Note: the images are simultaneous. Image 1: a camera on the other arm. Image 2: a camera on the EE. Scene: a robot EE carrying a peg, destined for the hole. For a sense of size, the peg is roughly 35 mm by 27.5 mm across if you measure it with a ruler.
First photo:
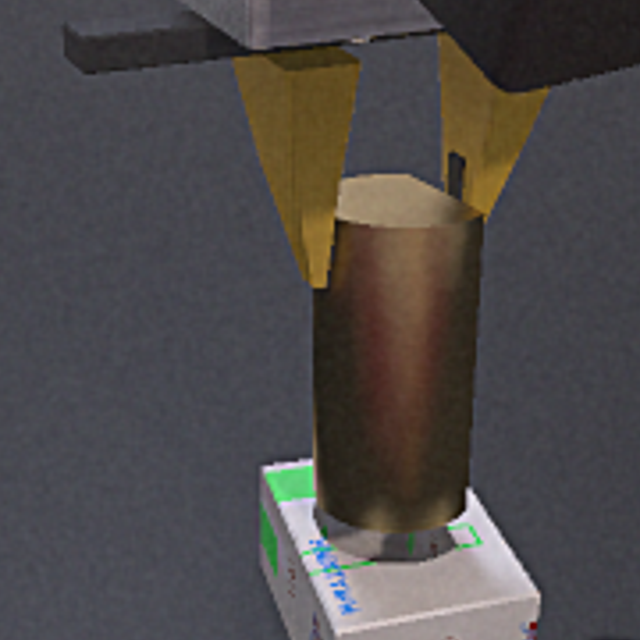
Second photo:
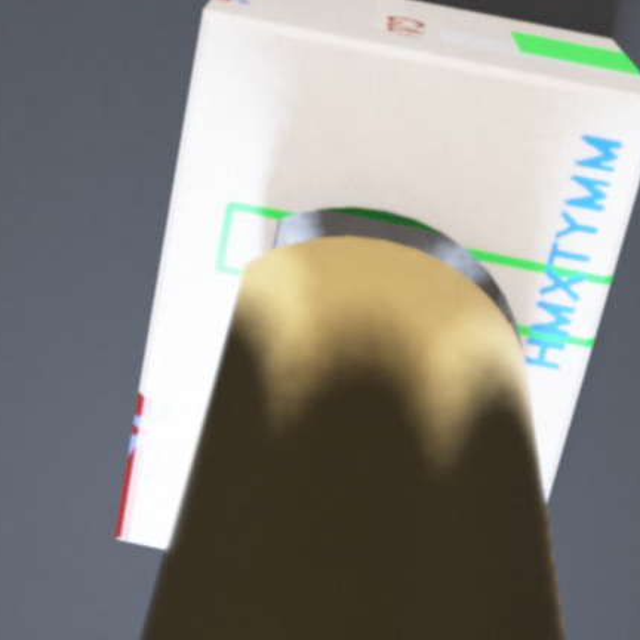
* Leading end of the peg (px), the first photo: (393, 491)
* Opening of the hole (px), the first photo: (392, 514)
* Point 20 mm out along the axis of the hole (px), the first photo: (397, 439)
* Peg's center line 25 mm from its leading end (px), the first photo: (396, 388)
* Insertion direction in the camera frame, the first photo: [-0.05, 0.84, 0.54]
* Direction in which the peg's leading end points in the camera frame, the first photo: [-0.02, 0.89, 0.45]
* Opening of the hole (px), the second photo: (349, 369)
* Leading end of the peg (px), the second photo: (348, 397)
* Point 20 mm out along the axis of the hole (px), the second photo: (343, 467)
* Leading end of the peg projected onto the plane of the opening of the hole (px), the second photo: (350, 370)
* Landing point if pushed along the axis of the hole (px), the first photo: (391, 514)
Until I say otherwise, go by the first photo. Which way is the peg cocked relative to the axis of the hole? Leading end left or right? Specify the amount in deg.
Right, 2°
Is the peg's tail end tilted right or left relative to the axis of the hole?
Left
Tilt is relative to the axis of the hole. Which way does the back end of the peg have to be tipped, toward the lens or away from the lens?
Toward the lens
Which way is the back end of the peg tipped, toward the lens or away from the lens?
Away from the lens
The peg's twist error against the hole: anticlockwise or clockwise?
The twist error is anticlockwise.
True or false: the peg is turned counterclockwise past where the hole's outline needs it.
True
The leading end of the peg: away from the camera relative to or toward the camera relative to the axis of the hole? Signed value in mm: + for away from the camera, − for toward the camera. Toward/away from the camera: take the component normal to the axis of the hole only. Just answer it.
0
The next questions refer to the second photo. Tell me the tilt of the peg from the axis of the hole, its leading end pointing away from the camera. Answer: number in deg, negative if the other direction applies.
-6
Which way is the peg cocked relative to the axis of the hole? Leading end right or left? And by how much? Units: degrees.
Right, 1°
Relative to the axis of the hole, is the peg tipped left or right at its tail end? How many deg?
Left, 1°
